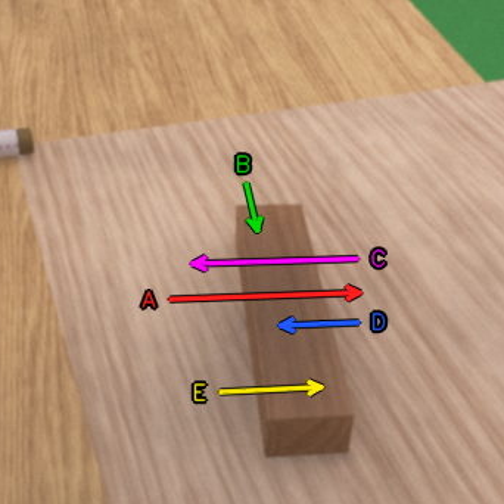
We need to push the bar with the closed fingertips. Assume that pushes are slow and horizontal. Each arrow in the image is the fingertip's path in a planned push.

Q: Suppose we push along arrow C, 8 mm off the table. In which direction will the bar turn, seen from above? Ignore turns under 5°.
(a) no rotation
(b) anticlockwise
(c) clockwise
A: b

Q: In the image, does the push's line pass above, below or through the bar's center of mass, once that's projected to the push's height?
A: Above it

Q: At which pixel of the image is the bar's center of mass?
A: [285, 314]

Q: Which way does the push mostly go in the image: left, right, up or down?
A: left

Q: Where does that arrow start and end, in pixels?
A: From [356, 258] to [193, 263]
